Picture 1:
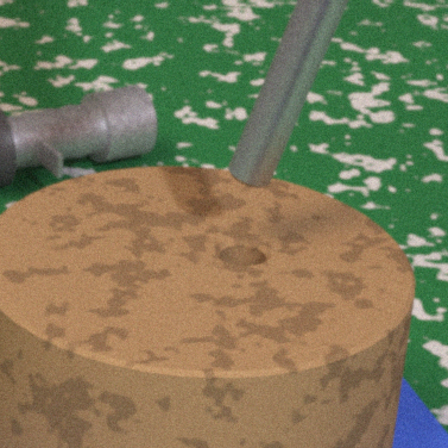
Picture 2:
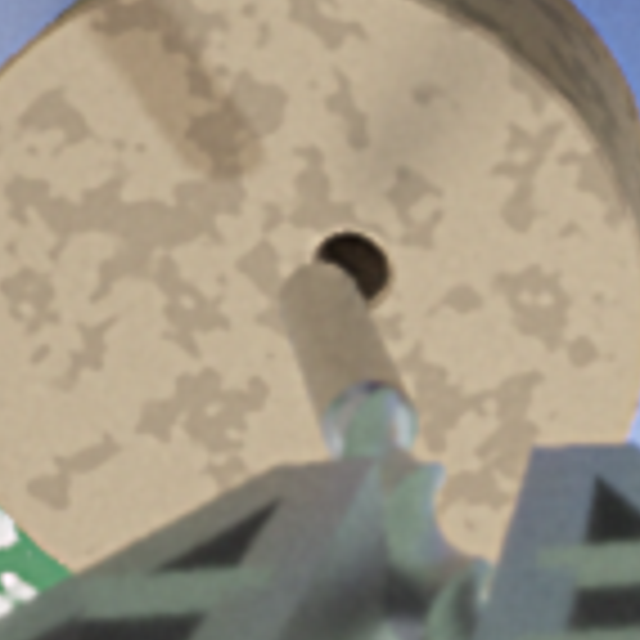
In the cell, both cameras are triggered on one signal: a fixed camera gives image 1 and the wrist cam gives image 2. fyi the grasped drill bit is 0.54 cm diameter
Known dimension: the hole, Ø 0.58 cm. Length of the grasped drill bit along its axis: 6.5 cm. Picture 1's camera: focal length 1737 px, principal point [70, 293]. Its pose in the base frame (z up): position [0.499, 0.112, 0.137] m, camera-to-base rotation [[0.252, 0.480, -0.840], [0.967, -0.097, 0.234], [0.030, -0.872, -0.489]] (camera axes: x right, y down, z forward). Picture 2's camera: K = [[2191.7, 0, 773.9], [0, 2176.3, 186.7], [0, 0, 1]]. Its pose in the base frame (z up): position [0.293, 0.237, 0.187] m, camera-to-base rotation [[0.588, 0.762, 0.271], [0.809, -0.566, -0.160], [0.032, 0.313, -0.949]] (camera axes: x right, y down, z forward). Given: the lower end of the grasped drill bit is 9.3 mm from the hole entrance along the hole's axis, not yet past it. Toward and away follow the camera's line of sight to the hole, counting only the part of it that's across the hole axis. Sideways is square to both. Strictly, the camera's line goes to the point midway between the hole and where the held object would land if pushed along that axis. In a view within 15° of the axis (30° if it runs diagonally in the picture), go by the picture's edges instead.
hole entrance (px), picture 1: [243, 252]
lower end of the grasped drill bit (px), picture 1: [247, 178]
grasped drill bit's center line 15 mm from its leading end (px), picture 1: [293, 69]
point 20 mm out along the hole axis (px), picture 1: [256, 101]
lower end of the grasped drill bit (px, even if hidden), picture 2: [317, 299]
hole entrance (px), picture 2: [348, 271]
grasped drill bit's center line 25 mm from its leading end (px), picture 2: [362, 407]
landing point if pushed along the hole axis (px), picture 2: [338, 253]
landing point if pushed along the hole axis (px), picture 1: [241, 246]

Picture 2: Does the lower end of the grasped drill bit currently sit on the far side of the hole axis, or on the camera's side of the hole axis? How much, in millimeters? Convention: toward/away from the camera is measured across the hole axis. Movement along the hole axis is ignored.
1.0 mm to the camera's side

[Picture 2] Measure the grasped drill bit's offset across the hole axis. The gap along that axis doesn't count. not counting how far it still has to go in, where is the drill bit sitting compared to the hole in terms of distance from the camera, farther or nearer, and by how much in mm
nearer, 1.0 mm

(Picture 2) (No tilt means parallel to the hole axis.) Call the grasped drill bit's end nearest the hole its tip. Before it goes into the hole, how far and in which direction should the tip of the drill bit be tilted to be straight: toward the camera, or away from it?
12° toward the camera

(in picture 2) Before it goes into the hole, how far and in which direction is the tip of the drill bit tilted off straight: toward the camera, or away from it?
12° away from the camera

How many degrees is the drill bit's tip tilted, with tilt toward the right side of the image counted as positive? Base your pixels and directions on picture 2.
-11°

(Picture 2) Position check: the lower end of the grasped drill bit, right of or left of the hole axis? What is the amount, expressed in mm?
1.2 mm left

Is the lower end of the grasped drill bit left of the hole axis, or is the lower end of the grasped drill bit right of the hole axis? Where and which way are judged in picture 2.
left

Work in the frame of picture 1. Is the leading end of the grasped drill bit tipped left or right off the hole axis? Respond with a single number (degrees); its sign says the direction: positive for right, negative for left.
-17

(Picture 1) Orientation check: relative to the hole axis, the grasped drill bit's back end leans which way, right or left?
right
